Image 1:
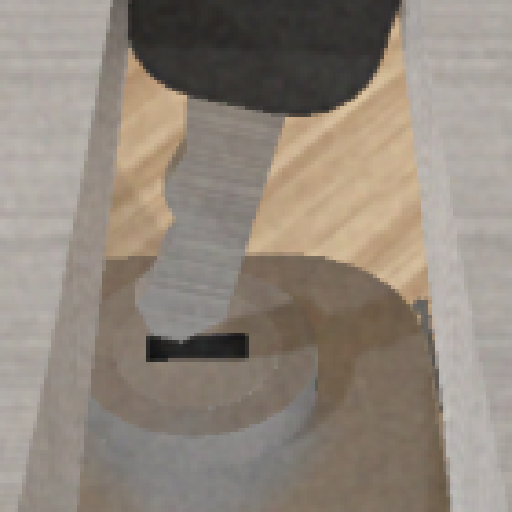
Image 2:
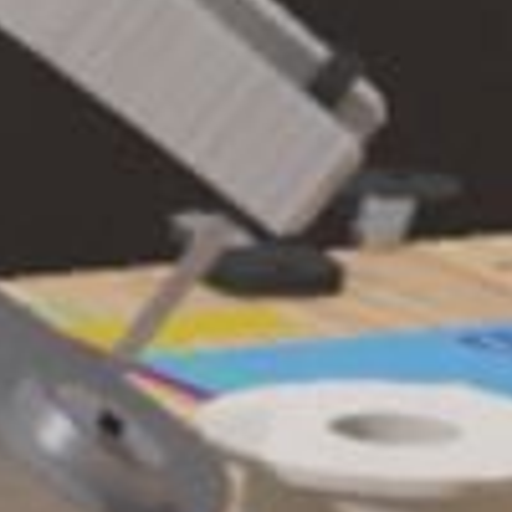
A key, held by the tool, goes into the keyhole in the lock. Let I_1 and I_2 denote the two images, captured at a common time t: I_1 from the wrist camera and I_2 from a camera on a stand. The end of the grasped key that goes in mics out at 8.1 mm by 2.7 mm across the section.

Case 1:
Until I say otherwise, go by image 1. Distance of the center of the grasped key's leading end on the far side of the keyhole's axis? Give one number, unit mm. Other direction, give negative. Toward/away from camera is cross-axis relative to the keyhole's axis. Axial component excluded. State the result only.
-3.2

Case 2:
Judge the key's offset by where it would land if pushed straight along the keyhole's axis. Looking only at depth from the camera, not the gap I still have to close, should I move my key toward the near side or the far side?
Toward the far side.

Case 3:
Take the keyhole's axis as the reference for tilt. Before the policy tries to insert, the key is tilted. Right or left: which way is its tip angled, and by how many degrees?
Left, 14 degrees

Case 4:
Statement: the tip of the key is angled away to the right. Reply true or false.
false
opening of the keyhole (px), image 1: (197, 347)
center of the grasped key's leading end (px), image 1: (168, 327)
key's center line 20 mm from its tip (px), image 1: (224, 131)
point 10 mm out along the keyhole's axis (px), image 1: (195, 253)
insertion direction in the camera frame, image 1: [0.00, 0.90, 0.43]
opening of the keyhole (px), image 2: (111, 424)
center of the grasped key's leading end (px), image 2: (116, 364)
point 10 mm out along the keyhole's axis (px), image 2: (165, 351)
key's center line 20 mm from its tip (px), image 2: (219, 230)
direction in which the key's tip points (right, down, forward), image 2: [-0.50, 0.68, 0.54]
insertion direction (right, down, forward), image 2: [-0.56, 0.76, 0.32]
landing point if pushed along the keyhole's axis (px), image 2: (88, 401)
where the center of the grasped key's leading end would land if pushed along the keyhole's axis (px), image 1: (169, 375)

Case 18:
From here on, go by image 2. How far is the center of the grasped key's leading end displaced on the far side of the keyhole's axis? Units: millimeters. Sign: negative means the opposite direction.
2.1

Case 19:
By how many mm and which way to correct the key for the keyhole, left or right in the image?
3.4 mm right

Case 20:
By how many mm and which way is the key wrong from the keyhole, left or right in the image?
3.4 mm left
